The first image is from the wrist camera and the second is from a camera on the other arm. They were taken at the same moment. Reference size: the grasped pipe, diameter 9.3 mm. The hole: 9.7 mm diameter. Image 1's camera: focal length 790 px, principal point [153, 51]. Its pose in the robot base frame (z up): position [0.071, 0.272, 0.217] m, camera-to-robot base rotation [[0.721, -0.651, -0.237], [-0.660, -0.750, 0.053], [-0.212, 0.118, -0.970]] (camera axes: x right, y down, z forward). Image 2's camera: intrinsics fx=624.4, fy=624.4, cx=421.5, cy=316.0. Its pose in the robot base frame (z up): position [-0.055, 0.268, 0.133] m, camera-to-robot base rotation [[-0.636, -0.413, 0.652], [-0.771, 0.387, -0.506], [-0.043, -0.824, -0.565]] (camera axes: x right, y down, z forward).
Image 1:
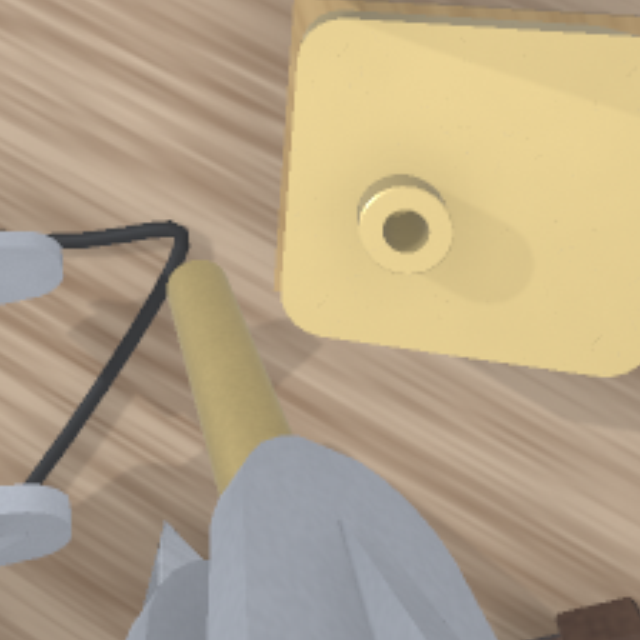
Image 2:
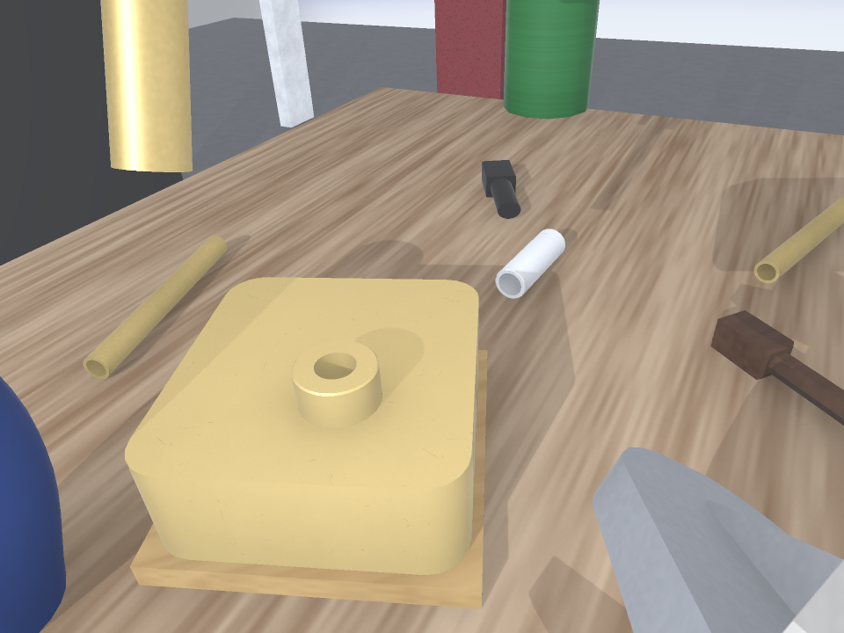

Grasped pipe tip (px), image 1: [197, 288]
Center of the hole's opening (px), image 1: [405, 231]
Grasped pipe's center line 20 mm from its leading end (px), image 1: [225, 369]
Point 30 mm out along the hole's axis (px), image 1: [422, 288]
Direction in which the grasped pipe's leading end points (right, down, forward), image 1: [-0.12, -0.21, 0.97]
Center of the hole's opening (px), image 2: [335, 365]
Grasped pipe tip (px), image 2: [152, 168]
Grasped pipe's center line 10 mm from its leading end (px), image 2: [148, 83]
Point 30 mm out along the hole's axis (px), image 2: [316, 247]
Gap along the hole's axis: 60 mm
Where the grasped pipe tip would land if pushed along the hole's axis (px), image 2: [249, 490]
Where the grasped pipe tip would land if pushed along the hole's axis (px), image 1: [240, 178]

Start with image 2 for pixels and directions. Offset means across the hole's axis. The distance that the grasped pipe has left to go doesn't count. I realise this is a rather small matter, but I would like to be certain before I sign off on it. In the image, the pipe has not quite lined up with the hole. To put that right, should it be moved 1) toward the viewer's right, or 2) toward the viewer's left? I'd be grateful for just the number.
1

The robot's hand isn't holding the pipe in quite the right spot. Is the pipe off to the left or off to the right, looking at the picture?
It's off to the left.

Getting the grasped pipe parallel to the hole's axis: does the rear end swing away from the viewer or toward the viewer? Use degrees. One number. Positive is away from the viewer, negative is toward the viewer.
-16

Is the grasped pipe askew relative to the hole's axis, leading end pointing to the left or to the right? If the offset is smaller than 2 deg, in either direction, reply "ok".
Left

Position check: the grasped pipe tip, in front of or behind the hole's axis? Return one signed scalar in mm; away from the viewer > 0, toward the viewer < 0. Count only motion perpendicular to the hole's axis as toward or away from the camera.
-30

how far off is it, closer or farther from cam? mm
closer, 30 mm
